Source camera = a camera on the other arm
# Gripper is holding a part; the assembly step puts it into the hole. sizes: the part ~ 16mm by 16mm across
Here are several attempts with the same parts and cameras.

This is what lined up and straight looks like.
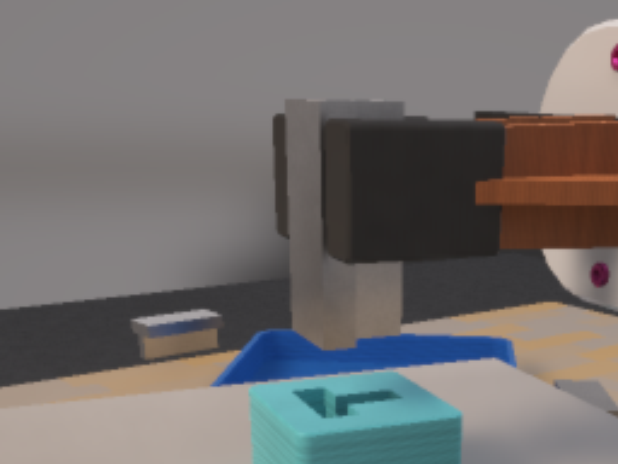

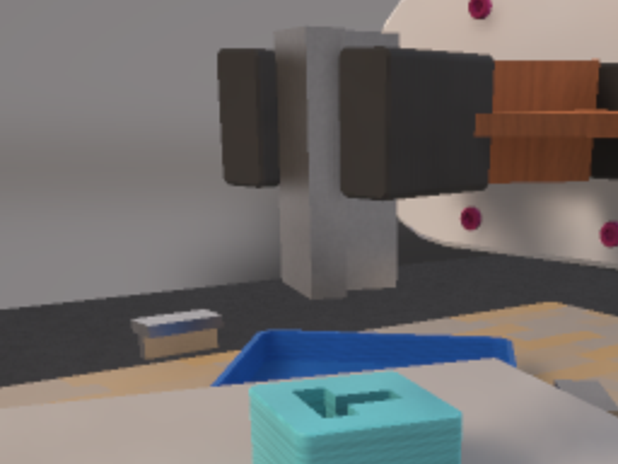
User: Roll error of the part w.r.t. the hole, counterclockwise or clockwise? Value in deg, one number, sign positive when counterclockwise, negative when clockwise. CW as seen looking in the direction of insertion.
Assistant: -2

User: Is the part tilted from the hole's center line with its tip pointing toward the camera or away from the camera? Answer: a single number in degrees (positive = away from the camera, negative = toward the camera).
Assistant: 0

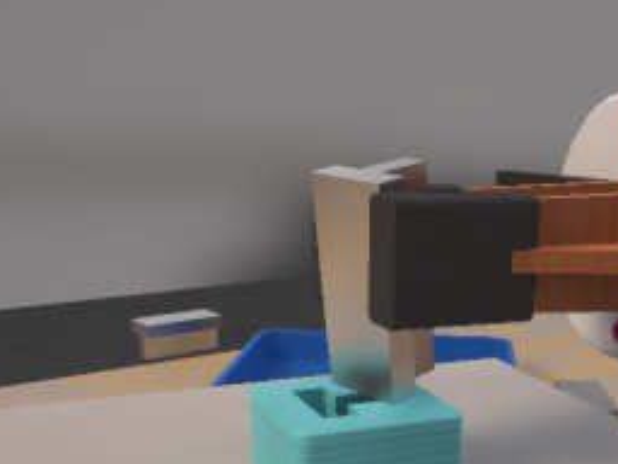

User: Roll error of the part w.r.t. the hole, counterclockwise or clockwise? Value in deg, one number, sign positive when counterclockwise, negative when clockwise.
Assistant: +20

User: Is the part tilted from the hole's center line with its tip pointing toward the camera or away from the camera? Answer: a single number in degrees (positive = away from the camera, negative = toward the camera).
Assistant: +7

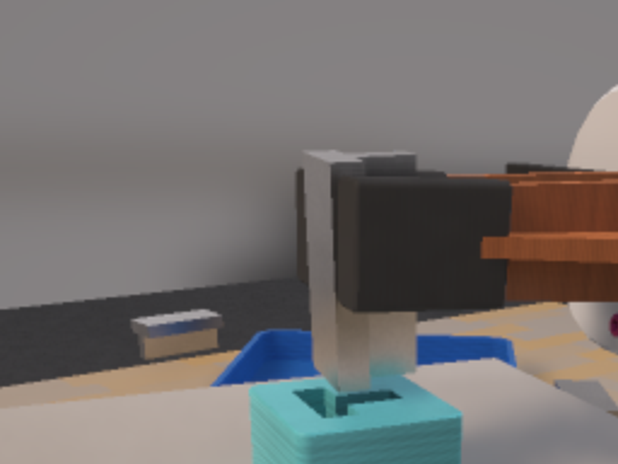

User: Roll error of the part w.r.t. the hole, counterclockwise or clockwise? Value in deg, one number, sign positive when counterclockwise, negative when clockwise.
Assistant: -4

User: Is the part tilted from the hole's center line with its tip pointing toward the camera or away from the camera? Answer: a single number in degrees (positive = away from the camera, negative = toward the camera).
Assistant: +3

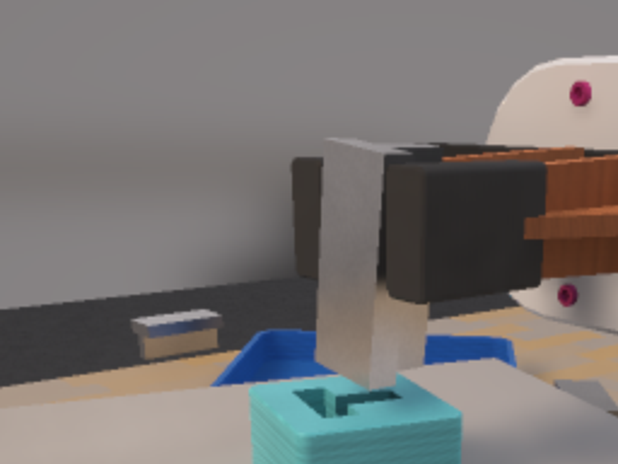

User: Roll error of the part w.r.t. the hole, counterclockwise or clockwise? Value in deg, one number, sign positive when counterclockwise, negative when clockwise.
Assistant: +13

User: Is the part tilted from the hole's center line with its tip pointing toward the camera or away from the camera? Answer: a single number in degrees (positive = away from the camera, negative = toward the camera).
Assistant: +4
